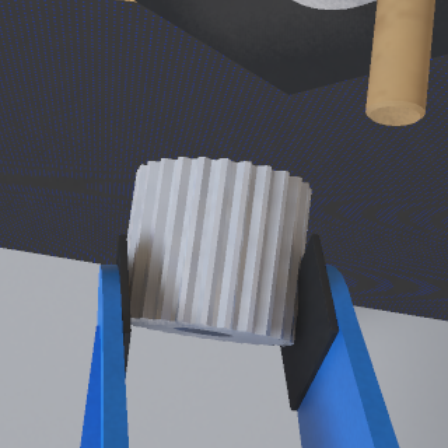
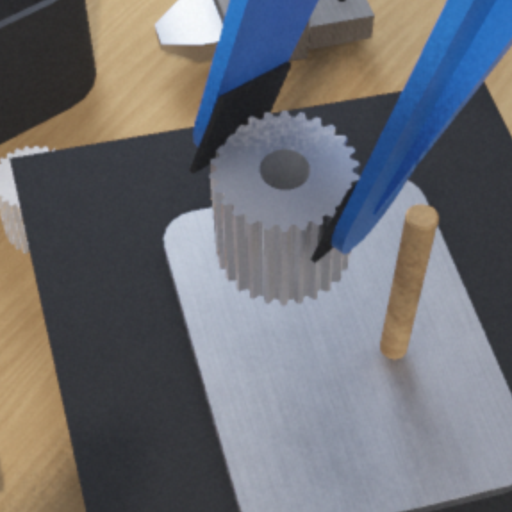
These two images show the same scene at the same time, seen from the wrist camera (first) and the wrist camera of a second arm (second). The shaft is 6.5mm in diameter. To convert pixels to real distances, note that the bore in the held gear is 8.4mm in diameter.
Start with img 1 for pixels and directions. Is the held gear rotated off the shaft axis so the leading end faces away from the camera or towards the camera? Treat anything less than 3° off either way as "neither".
towards
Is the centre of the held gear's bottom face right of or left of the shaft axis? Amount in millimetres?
left, 20 mm
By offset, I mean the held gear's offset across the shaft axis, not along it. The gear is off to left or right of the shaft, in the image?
Left
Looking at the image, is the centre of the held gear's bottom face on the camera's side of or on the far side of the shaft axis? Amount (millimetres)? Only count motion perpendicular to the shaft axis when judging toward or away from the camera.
far side, 21 mm
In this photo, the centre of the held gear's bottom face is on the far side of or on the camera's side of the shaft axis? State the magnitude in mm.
far side, 21 mm
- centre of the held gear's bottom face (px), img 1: [222, 182]
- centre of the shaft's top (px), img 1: [394, 116]
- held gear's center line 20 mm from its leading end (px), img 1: [204, 319]
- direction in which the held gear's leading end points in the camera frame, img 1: [0.15, -0.98, 0.15]
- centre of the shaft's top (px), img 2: [422, 215]
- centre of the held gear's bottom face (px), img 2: [283, 248]
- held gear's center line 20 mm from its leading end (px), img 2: [284, 176]
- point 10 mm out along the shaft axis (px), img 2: [430, 178]
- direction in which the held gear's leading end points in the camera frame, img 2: [-0.03, 0.40, 0.92]
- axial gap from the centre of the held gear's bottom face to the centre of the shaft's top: 3 mm
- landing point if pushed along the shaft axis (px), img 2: [283, 258]
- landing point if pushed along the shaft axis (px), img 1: [225, 163]
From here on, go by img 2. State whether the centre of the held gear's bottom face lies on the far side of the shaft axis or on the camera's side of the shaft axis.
camera's side
